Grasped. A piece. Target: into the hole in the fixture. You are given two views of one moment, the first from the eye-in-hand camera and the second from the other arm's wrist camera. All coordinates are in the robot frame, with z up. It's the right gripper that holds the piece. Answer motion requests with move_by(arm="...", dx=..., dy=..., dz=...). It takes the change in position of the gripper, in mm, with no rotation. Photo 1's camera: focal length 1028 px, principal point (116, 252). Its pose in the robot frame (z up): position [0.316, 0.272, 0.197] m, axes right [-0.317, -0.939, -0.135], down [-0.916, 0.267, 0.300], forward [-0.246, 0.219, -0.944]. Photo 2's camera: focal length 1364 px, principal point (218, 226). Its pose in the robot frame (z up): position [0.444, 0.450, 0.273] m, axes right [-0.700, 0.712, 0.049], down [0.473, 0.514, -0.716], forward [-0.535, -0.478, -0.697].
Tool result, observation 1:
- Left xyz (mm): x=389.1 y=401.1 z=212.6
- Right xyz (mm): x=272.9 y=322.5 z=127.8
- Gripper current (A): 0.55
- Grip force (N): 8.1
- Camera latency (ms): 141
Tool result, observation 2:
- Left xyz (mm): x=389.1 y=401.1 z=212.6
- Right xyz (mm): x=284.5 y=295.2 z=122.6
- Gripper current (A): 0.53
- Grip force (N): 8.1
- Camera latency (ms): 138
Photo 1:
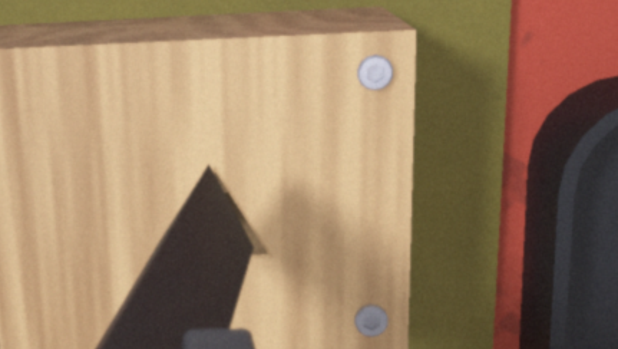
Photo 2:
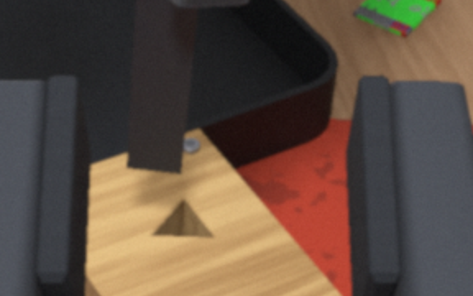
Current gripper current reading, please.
0.53 A
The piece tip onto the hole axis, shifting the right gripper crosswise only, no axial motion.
move_by(arm="right", dx=-7.8, dy=2.1, dz=0.0)
